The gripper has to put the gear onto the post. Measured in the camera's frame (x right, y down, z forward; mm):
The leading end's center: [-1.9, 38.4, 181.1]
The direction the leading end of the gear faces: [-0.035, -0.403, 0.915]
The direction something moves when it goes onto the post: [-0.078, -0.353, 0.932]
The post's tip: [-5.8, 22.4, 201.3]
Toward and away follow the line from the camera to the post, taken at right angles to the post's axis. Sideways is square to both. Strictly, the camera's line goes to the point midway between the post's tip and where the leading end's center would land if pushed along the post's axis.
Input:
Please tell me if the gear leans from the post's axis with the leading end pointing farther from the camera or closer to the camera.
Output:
Closer
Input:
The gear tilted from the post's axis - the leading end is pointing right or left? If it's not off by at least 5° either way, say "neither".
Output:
neither
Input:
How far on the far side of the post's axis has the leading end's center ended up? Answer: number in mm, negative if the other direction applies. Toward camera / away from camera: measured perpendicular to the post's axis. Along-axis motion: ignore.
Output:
7.9
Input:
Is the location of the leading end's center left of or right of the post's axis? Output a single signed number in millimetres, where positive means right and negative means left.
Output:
1.2
